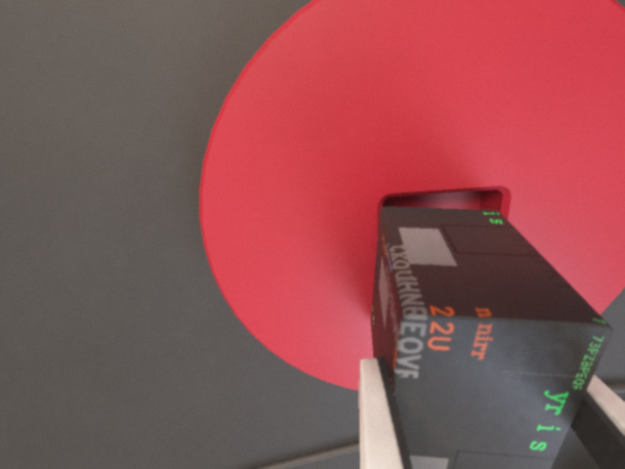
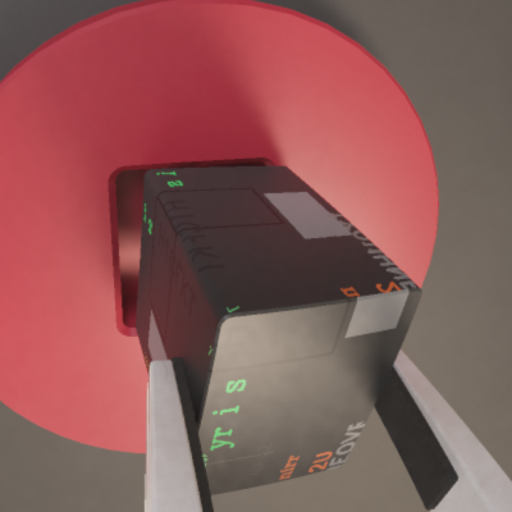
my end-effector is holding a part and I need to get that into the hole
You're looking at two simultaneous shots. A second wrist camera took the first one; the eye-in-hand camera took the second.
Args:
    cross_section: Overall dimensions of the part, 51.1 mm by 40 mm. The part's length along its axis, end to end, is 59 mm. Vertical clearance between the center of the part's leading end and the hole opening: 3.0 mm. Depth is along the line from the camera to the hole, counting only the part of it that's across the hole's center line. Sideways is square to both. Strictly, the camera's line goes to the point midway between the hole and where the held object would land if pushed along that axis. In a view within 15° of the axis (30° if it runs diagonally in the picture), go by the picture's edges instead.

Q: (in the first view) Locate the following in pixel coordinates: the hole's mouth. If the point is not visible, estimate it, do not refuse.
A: [439, 262]

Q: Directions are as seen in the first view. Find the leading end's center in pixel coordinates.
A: [429, 272]

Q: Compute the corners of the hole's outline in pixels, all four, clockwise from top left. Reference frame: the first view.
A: [383, 199], [506, 190], [486, 316], [382, 322]

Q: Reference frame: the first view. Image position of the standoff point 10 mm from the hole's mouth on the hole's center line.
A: [448, 276]

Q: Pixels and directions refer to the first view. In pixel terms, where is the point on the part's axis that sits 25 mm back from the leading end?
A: [445, 315]

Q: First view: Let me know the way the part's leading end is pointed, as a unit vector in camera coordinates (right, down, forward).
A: [0.09, -0.43, 0.90]

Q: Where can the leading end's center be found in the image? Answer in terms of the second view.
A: [210, 253]

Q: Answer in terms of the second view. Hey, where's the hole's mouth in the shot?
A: [193, 255]

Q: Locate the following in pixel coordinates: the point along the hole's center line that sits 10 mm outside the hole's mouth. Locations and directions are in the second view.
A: [200, 275]

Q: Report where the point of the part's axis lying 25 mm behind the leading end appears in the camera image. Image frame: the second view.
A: [241, 307]

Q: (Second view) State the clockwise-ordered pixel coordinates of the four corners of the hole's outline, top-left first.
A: [115, 173], [271, 163], [254, 320], [123, 332]

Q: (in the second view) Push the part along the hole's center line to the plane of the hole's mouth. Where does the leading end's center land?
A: [208, 247]

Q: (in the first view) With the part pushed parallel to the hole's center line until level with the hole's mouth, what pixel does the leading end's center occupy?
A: [427, 268]

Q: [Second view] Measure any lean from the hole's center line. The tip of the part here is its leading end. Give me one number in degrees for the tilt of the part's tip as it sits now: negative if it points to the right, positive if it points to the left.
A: +5°

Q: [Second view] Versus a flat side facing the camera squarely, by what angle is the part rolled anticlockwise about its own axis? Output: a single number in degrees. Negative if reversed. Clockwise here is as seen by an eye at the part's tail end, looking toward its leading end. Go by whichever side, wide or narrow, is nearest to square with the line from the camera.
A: -32

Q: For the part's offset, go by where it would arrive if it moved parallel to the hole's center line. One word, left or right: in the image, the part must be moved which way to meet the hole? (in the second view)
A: left

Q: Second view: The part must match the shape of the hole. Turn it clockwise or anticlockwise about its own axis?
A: Anticlockwise

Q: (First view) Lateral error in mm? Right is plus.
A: -4.7 mm
